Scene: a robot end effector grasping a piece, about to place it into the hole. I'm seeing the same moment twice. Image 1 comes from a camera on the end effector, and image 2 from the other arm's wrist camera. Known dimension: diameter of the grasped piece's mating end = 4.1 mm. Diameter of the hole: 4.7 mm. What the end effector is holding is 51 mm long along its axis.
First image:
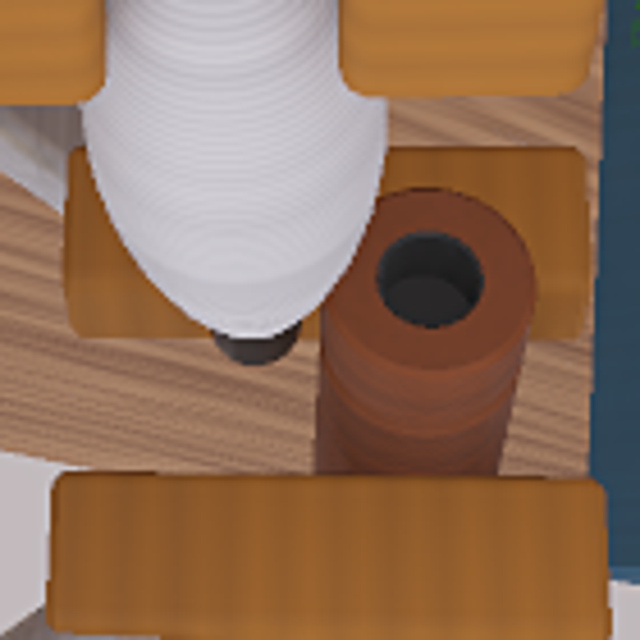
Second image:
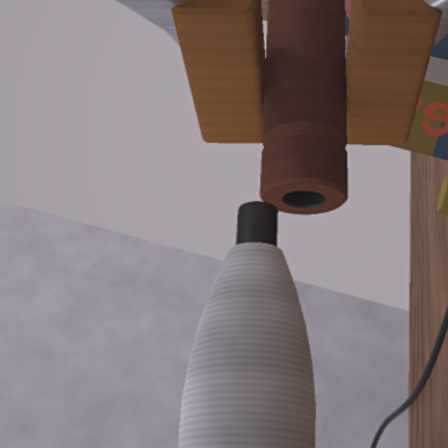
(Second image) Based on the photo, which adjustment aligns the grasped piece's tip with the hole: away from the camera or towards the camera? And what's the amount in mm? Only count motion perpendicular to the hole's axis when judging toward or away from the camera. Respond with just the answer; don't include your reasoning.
8 mm away
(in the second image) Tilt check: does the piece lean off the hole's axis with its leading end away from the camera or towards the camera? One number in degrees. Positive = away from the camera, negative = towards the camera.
2
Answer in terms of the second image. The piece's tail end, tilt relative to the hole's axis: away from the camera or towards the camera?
towards
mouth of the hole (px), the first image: [429, 279]
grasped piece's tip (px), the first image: [256, 326]
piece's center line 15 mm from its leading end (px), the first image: [240, 178]
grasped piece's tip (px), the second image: [258, 209]
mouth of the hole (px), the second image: [303, 199]
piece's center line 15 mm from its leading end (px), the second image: [251, 358]
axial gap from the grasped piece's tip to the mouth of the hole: 5 mm
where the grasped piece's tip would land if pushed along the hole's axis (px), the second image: [259, 168]
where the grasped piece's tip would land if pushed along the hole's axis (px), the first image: [256, 366]
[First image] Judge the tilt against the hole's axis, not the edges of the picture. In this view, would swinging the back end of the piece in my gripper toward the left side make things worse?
Yes
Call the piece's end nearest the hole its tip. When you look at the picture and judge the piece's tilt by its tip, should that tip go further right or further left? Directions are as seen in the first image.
The tip should go further left.
